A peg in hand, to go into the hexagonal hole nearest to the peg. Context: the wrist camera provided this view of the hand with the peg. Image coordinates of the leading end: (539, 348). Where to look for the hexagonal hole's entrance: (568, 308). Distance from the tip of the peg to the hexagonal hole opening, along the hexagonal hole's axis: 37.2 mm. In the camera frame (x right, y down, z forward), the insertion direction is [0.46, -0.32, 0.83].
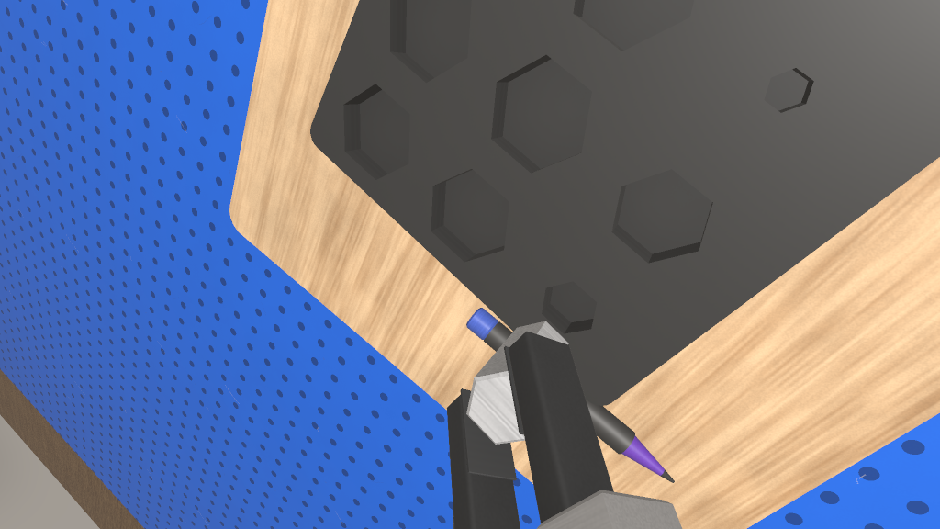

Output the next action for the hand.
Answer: Swing the peg's tail end 8° left and 11° down in the image, pivoting on its leading end. Then slide it straight in.
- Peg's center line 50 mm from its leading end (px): (503, 408)
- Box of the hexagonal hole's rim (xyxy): [542, 282, 596, 333]
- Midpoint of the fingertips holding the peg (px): (503, 374)
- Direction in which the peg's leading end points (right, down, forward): [0.33, -0.15, 0.93]
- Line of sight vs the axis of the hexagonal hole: 29°
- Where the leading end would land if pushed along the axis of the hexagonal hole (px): (568, 308)
